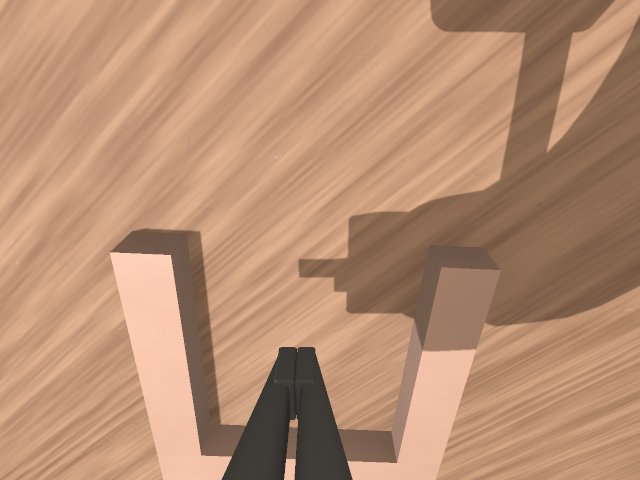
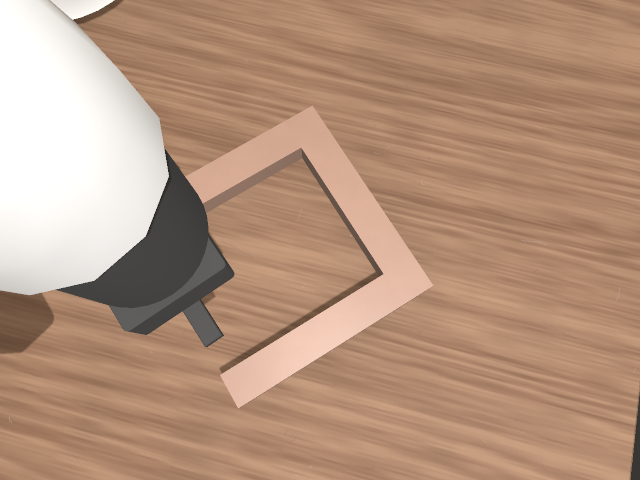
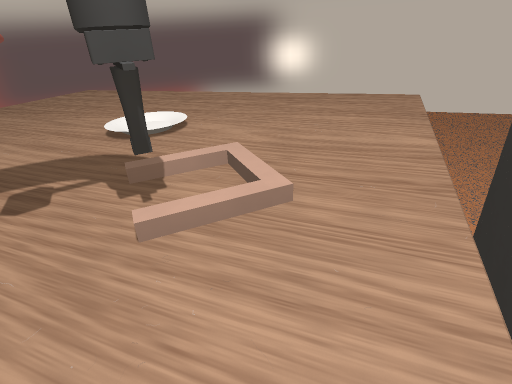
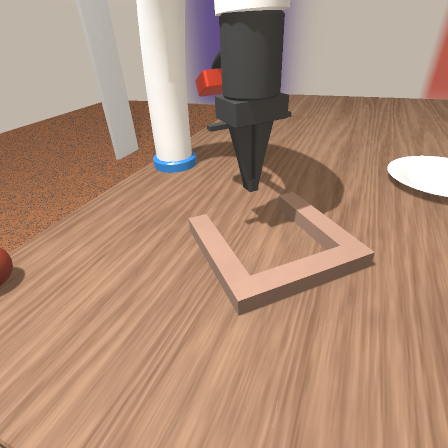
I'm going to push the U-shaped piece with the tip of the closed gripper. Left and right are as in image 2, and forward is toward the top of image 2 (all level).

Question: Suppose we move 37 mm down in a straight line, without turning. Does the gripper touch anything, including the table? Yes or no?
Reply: No
